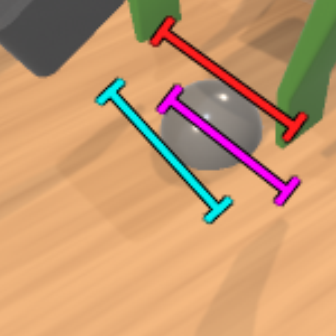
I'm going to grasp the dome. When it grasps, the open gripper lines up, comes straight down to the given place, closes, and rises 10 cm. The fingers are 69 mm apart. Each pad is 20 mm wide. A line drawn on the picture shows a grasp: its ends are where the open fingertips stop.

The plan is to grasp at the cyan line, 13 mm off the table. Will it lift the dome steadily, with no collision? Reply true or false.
false
